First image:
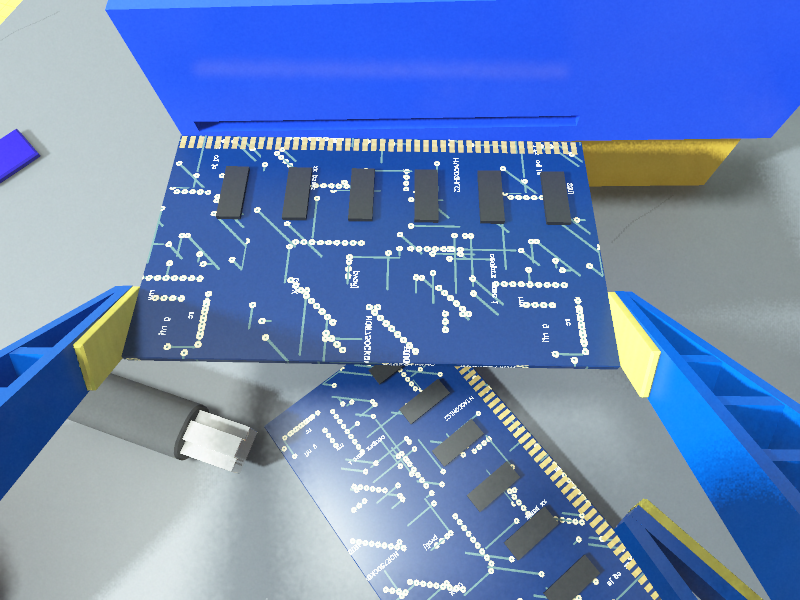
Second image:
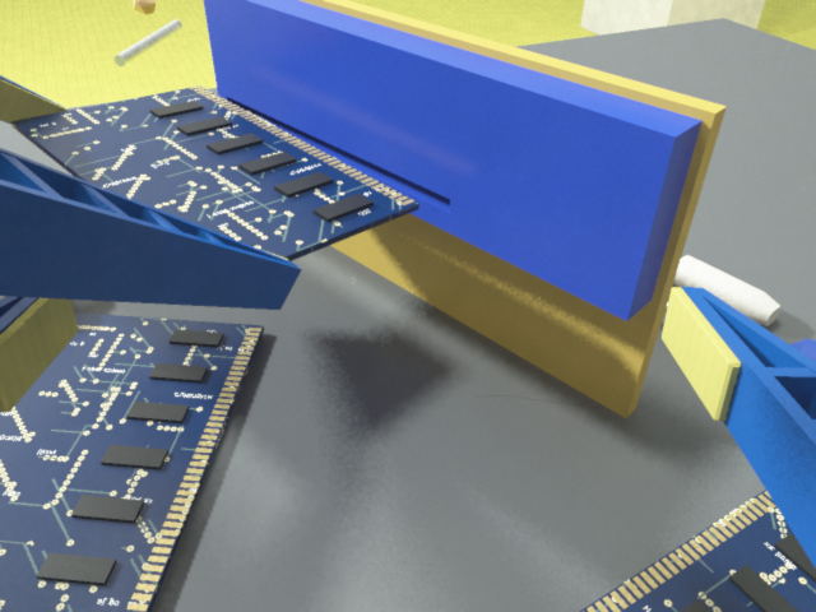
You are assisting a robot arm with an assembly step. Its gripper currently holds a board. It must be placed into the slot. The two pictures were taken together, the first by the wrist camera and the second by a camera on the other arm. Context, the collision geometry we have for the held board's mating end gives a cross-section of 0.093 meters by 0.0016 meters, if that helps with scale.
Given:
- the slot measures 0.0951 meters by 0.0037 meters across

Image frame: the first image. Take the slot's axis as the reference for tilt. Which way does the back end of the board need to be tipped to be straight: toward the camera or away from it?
The back end needs to be tipped away from the camera.
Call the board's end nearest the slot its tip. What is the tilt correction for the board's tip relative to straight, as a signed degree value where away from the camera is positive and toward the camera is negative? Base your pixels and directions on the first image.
-5°
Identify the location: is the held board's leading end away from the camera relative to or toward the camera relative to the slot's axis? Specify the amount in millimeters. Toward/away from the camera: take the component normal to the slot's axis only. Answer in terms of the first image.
toward, 5.1 mm
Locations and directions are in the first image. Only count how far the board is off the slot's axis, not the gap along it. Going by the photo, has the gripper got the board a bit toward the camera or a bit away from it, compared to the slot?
A bit toward the camera, 5.1 mm.
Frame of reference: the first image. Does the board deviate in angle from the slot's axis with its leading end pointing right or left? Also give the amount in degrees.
0°
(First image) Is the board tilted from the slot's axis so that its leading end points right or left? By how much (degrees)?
0°
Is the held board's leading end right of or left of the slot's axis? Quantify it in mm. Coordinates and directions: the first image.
left, 0.8 mm
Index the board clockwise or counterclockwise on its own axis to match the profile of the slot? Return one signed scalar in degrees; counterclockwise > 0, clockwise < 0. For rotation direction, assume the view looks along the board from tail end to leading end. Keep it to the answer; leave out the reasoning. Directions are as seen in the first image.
2
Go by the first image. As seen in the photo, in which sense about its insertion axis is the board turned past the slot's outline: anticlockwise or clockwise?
clockwise
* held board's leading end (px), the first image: (380, 140)
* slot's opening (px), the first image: (384, 123)
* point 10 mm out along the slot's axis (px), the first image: (383, 156)
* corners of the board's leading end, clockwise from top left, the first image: (191, 134), (571, 141), (569, 146), (193, 139)
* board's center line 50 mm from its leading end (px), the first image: (371, 337)
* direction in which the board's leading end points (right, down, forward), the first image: [0.02, -0.89, 0.46]
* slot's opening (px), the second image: (323, 147)
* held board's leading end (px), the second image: (295, 139)
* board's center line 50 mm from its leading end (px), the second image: (120, 186)
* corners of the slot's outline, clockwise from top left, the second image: (227, 96), (449, 199), (448, 212), (228, 107)
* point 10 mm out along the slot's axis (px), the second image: (295, 157)
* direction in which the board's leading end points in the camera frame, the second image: [0.70, -0.36, 0.62]
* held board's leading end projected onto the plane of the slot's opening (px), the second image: (321, 129)
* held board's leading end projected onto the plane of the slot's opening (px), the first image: (381, 109)
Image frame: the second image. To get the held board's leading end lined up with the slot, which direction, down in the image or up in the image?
down
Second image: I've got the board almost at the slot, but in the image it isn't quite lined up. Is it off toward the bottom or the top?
top
